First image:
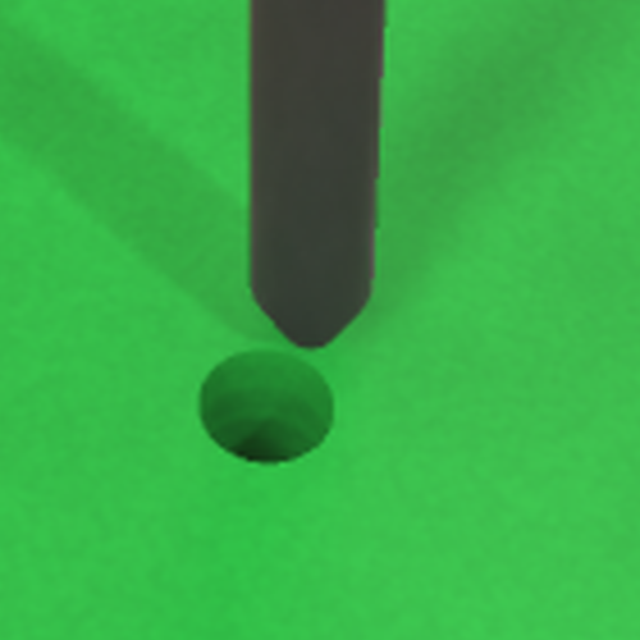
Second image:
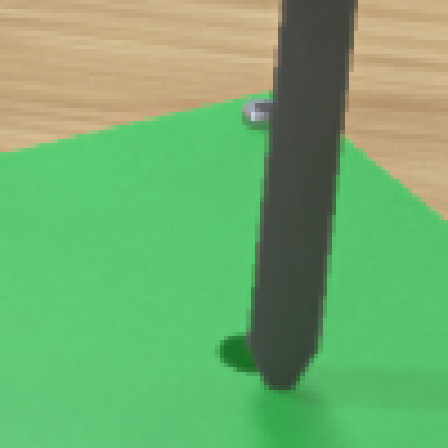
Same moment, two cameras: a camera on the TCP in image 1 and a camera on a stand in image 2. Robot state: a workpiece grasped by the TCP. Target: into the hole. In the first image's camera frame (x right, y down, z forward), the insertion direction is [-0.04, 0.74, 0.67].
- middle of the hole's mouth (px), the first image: (266, 405)
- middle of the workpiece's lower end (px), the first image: (310, 326)
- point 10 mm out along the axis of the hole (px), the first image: (276, 292)
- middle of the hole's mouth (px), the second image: (256, 352)
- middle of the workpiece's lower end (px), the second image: (279, 382)
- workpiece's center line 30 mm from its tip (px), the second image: (310, 89)
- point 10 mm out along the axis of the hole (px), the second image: (262, 259)
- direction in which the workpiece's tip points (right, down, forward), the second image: [-0.11, 0.93, 0.35]
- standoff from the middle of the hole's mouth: 0.2 mm
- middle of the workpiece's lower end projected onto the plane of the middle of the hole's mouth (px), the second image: (279, 384)
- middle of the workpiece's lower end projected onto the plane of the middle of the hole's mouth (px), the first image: (309, 328)

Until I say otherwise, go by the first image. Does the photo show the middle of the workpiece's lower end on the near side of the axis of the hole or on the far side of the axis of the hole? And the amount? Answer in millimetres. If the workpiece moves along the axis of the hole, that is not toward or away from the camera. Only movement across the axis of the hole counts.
far side, 5.5 mm

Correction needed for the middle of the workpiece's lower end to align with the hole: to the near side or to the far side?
near side

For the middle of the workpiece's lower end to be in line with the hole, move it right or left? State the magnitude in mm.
left, 2.0 mm

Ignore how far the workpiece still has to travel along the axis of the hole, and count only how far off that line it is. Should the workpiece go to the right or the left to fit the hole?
It should go to the left.

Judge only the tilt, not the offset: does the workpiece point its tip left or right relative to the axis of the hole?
right

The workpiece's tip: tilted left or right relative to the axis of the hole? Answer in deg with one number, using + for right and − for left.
2.9
